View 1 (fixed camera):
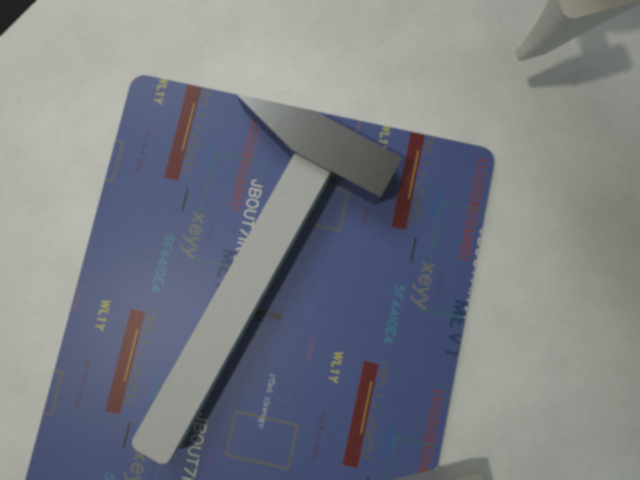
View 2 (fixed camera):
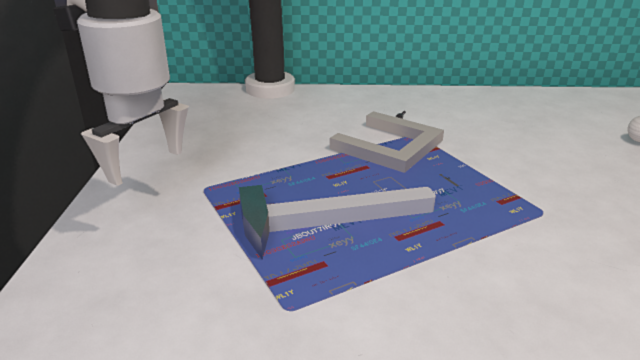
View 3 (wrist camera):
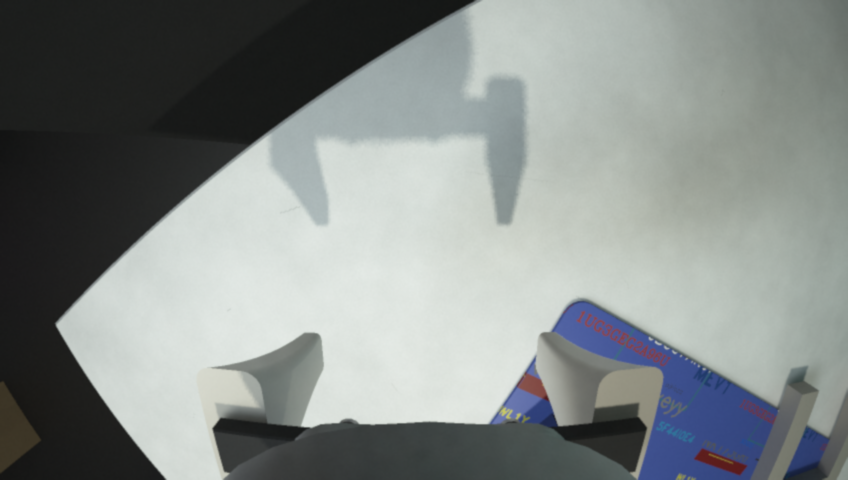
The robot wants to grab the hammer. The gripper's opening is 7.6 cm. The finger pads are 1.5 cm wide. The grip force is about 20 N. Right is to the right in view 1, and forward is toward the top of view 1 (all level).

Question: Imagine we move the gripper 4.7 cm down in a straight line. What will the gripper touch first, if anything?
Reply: Nothing
